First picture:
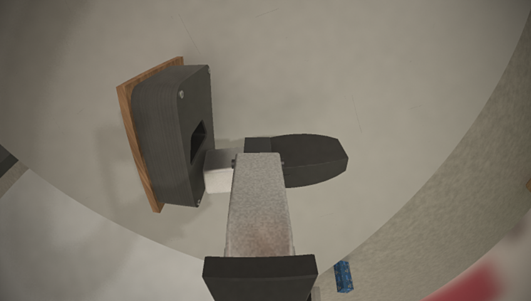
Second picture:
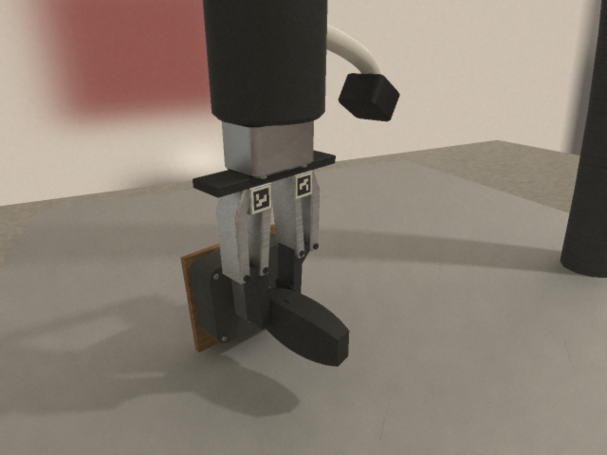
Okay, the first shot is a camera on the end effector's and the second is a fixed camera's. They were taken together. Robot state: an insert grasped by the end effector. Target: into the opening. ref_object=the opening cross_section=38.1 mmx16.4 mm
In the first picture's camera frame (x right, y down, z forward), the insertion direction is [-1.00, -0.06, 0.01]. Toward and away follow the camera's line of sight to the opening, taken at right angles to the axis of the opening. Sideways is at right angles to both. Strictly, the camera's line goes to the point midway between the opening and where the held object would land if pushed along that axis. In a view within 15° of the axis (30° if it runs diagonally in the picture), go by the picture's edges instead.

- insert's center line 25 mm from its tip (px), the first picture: (241, 164)
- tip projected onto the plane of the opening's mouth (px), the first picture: (200, 167)

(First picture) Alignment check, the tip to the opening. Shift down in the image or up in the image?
up

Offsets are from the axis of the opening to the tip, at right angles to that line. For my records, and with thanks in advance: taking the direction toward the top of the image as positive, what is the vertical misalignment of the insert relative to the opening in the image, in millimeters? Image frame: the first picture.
-20 mm

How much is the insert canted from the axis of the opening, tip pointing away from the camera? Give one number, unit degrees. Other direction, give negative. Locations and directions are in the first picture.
-2
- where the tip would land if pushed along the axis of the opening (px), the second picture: (236, 288)

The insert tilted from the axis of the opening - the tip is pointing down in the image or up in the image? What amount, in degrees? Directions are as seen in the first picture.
9 degrees down

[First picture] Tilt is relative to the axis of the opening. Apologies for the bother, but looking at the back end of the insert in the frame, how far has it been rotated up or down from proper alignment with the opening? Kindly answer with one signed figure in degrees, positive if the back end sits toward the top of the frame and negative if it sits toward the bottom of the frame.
+9°

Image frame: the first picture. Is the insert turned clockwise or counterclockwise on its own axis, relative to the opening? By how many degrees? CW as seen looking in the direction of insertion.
5 degrees counterclockwise
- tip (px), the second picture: (240, 290)
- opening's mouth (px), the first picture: (198, 138)
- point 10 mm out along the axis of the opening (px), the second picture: (266, 286)
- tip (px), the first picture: (207, 168)
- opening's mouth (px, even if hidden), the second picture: (259, 282)

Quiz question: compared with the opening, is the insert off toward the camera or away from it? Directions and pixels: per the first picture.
Away from it

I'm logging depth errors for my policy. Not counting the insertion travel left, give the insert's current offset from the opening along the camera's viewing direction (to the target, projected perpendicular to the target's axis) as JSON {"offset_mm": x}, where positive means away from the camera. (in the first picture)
{"offset_mm": 9}
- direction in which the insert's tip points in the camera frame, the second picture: [-0.76, -0.30, 0.57]
